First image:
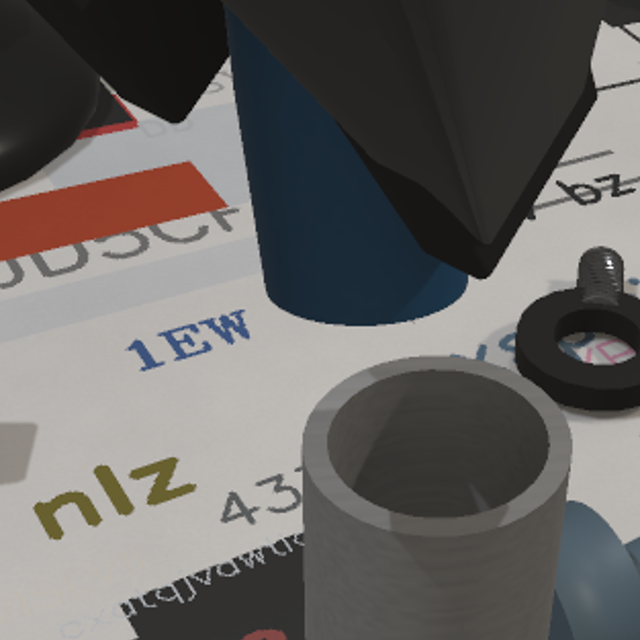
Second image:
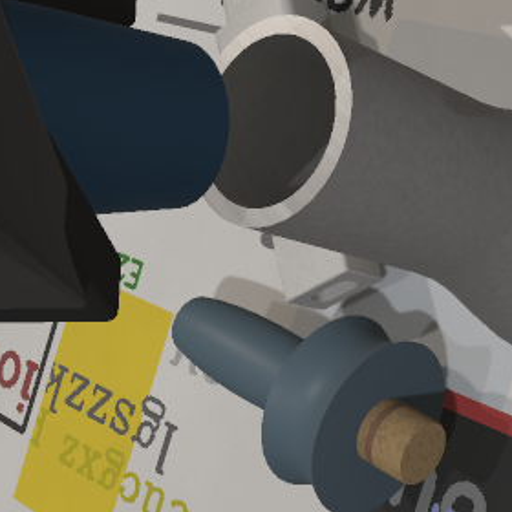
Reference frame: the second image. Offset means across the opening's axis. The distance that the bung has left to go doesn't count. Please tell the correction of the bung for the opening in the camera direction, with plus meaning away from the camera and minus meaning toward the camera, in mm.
+4.7 mm
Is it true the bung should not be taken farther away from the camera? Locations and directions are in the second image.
No
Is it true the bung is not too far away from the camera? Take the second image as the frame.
Yes
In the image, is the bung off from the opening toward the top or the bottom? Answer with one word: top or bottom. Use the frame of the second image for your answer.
bottom
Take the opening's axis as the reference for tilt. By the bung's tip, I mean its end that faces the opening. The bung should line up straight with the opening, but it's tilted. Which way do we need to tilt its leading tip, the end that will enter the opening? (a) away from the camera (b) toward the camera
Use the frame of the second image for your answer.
a
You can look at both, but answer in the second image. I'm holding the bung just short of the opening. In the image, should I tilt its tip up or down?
Down
